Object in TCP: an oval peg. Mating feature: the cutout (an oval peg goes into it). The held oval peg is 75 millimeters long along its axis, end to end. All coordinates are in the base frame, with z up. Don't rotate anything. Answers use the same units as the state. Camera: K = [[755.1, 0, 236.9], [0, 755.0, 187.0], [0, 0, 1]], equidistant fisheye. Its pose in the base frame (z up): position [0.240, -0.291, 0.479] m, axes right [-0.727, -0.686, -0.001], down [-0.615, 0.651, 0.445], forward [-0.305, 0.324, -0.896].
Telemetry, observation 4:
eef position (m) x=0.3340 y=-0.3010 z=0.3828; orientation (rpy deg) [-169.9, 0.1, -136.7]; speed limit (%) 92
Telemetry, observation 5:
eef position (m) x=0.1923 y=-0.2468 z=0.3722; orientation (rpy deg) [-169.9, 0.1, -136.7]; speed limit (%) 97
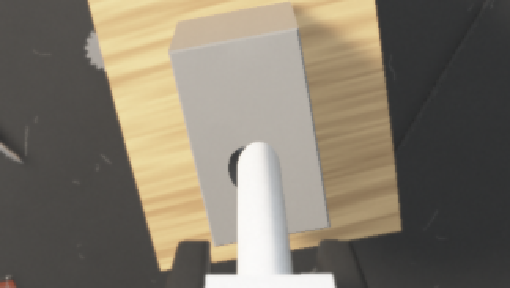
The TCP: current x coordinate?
0.1923
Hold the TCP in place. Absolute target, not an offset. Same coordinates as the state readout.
x=0.1923 y=-0.2468 z=0.3722
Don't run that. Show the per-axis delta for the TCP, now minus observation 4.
x=-0.1417 y=0.0542 z=-0.0106
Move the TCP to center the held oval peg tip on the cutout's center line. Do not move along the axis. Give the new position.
x=0.1829 y=-0.2340 z=0.3722
